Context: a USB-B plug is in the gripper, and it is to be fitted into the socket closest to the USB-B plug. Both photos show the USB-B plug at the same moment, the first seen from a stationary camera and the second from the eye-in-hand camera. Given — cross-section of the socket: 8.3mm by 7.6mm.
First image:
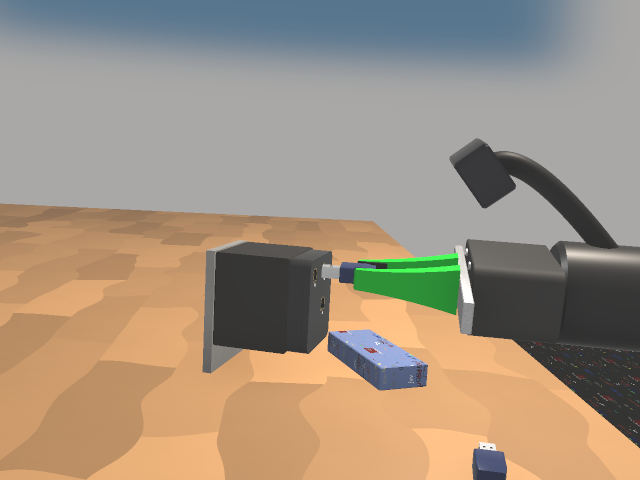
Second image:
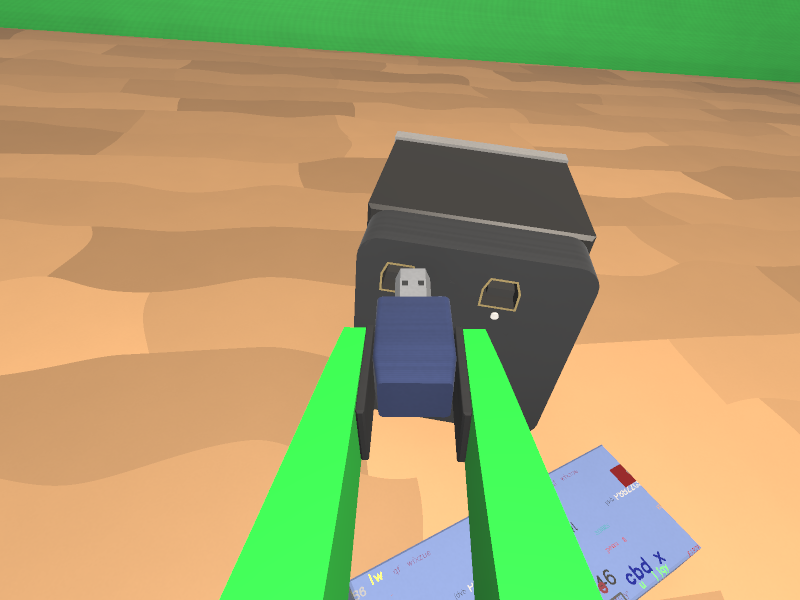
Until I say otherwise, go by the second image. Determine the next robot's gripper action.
Tilt the USB-B plug's rear end 7 deg left, pivoting on its leading end. Twist it 6 deg clockwise, as seen from its rear end. Shift the USB-B plug 3.2 mm left and 3.1 mm away from the camera. Then slide it straight in.
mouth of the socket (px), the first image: (315, 275)
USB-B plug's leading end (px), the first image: (322, 270)
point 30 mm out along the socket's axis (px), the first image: (360, 279)
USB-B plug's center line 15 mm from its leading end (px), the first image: (345, 272)
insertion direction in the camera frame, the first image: [-0.97, -0.08, 0.25]
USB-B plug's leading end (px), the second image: (412, 280)
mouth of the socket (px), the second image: (399, 278)
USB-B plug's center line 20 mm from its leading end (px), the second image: (413, 341)
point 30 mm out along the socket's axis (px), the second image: (377, 368)
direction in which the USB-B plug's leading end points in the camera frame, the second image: [0.01, -0.63, 0.78]
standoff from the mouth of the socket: 3.8 mm
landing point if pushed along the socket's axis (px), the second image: (414, 271)
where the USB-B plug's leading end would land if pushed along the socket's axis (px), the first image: (316, 270)
